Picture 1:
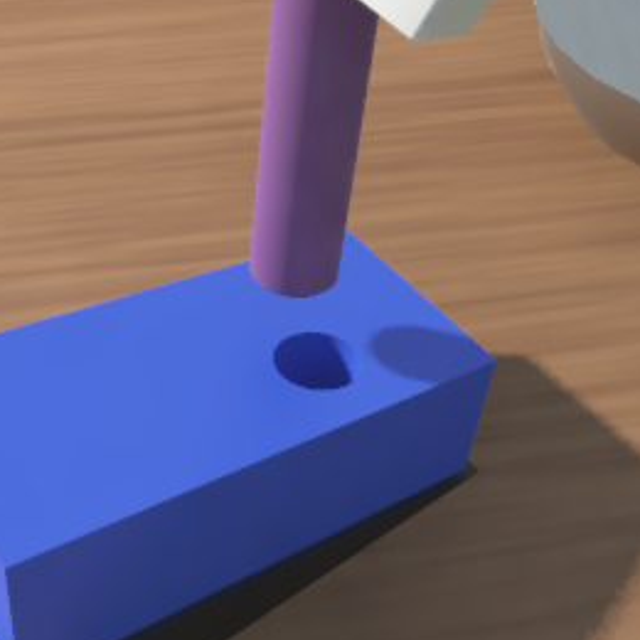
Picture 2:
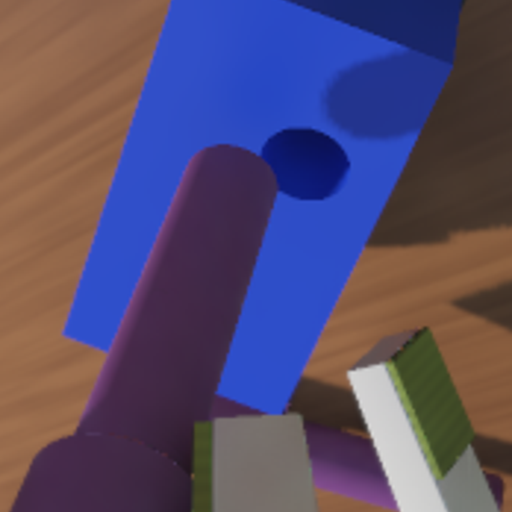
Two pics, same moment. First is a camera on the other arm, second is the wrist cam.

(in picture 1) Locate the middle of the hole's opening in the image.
(317, 360)
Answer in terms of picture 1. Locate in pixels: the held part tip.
(293, 274)
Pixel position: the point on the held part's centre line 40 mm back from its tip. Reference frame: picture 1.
(323, 29)
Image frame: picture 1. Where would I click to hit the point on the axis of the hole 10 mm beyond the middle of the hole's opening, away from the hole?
(325, 310)
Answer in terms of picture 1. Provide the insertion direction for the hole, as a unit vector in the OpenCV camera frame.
[-0.19, 0.75, 0.63]
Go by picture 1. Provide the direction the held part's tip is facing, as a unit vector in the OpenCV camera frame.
[-0.19, 0.75, 0.63]
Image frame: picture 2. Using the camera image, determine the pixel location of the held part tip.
(232, 178)
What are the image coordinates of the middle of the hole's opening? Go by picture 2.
(304, 164)
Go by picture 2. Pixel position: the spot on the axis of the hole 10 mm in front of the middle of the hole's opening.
(292, 206)
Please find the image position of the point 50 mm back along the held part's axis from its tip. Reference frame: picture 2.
(129, 464)
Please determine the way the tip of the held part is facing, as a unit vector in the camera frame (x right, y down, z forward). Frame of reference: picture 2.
[0.17, -0.47, 0.87]
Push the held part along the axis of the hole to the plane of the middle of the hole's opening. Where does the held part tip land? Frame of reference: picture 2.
(247, 137)
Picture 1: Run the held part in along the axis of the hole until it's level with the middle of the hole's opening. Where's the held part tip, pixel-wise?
(287, 324)
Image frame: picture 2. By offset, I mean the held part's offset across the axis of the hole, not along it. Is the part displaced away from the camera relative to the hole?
No
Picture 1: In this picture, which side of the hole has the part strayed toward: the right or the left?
It has strayed toward the left.
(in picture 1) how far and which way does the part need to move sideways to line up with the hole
6 mm right
